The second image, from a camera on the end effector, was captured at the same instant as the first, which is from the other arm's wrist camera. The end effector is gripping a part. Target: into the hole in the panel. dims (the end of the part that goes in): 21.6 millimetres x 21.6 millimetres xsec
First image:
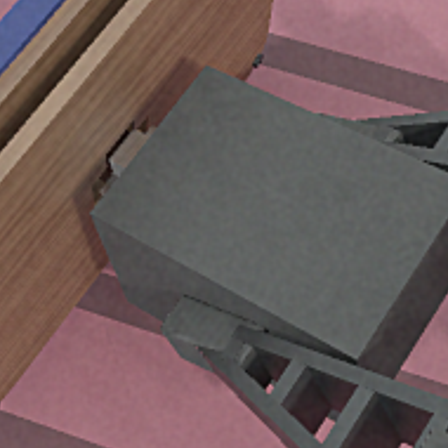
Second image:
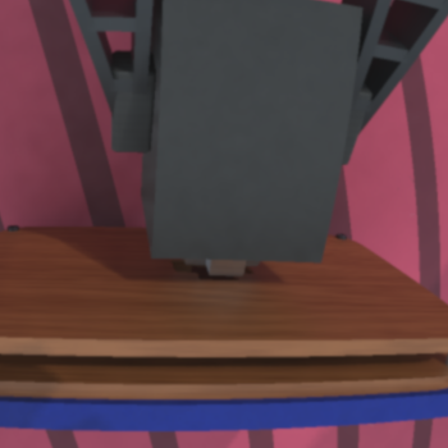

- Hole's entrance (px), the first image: (122, 160)
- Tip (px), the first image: (129, 169)
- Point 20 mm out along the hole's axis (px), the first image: (192, 203)
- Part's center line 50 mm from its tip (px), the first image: (314, 264)
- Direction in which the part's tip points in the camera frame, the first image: [-0.79, -0.43, 0.43]
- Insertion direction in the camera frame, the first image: [-0.82, -0.51, 0.27]
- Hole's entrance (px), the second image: (211, 266)
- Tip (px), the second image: (219, 257)
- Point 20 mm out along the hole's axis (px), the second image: (216, 198)
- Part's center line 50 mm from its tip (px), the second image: (237, 82)
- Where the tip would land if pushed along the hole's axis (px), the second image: (218, 268)
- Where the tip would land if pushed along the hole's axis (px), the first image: (118, 162)

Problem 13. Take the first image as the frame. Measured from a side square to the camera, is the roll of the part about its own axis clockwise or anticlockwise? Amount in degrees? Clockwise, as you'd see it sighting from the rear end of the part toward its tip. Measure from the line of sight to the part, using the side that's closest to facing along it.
Clockwise, 23.2°

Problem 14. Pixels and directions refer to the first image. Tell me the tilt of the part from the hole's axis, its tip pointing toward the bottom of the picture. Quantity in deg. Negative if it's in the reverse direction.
3.8

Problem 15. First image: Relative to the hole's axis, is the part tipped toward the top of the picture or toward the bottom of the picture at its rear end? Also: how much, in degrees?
Up, 3.8°

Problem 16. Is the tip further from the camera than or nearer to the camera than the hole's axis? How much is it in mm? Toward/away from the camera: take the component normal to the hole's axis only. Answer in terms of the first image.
Nearer, 1.9 mm

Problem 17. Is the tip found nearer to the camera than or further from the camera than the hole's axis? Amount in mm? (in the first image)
Nearer, 1.9 mm

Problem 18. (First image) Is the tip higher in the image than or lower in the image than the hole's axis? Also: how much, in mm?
Lower, 1.0 mm

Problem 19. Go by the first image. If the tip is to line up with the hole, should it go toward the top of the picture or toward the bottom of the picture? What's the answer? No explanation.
Up

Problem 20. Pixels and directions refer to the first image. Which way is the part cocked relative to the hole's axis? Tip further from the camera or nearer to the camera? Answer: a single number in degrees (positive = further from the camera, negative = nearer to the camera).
10.0

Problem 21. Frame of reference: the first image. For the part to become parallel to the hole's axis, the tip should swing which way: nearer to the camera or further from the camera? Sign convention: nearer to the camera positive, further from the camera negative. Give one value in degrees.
10.0
